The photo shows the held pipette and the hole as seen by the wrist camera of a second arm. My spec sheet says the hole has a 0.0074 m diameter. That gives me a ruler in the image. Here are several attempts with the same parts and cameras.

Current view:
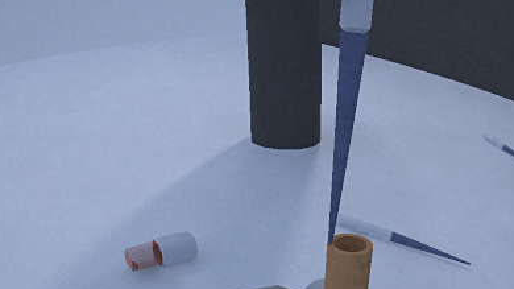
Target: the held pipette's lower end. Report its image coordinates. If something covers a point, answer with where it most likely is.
(330, 243)

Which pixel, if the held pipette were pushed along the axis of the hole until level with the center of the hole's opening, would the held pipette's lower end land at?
(330, 244)

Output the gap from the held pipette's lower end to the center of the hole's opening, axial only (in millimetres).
0

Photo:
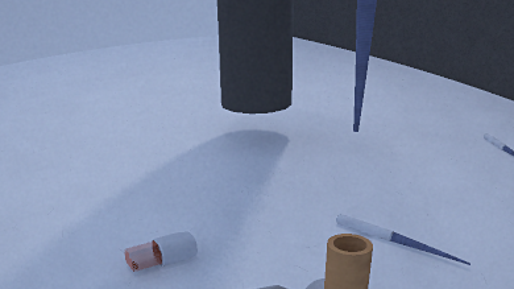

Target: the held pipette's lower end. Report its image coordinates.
(355, 131)

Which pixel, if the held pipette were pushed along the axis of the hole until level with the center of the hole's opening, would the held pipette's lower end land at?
(347, 236)

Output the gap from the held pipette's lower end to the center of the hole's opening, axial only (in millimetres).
24
